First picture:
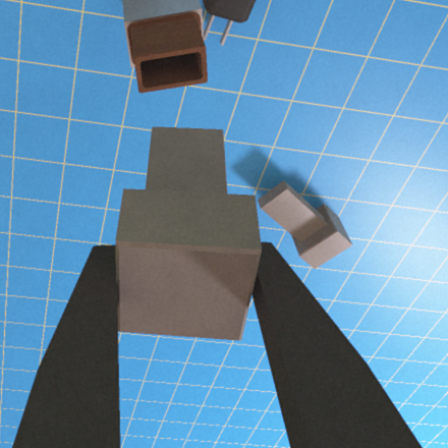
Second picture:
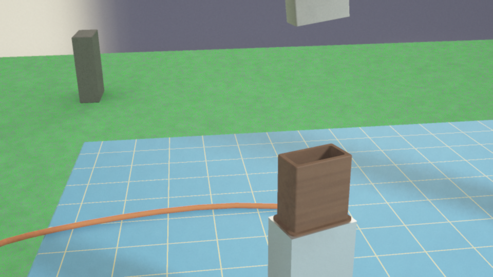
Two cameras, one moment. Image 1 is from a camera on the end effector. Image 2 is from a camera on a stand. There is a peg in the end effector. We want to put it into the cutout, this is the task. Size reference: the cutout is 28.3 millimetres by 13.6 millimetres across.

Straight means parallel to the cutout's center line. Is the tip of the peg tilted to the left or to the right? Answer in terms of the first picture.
The tip is tilted to the right.
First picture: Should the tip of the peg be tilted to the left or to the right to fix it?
The tip should be tilted to the left.
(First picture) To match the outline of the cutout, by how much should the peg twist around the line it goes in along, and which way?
Anticlockwise, 8°.
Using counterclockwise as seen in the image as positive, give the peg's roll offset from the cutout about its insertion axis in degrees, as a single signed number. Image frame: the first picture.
-8
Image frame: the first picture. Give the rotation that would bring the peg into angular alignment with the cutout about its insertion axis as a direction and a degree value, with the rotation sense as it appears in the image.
anticlockwise 8 deg
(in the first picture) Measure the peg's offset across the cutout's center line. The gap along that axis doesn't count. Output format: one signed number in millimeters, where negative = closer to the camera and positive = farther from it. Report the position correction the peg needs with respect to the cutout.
2
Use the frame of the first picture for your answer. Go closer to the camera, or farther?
Farther.
